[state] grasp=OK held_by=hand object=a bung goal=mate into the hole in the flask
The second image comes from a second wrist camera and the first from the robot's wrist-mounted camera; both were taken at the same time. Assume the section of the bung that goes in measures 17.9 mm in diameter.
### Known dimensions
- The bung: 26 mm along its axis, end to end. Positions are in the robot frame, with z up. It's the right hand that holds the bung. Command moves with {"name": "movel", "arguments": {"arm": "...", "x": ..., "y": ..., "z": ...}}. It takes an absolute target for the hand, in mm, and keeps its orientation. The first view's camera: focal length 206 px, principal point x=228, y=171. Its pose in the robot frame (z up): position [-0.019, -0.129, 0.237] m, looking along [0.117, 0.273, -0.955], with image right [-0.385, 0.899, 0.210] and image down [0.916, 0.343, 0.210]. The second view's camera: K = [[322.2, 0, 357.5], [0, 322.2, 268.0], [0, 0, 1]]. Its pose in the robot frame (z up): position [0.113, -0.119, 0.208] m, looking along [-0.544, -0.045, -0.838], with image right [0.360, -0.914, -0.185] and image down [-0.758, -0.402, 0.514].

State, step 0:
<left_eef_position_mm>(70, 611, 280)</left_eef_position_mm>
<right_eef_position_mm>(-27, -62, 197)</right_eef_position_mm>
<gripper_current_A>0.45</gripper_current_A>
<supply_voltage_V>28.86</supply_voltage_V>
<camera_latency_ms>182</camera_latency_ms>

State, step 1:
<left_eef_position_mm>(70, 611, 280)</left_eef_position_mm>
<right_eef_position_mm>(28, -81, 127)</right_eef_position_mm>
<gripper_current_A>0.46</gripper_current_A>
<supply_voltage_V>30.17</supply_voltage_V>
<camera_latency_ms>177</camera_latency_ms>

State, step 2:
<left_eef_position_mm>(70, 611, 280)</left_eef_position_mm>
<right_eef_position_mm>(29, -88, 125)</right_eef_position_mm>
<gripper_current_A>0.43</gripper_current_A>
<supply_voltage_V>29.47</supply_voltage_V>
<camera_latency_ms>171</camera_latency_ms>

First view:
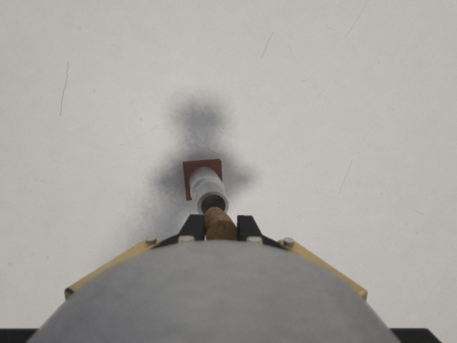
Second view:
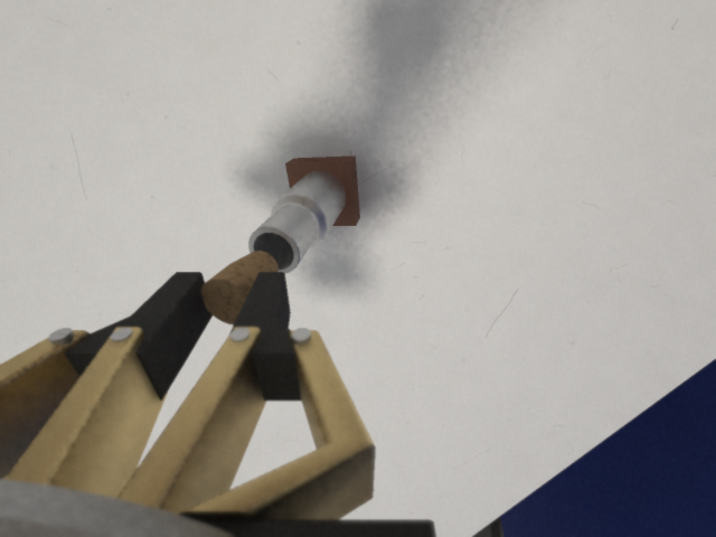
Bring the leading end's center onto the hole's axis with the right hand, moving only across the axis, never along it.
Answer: {"name": "movel", "arguments": {"arm": "right", "x": 27, "y": -87, "z": 125}}
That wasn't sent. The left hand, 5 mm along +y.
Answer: {"name": "movel", "arguments": {"arm": "left", "x": 70, "y": 616, "z": 280}}
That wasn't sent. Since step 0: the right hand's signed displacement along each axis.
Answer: (56, -26, -72)
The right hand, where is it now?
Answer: (29, -88, 125)
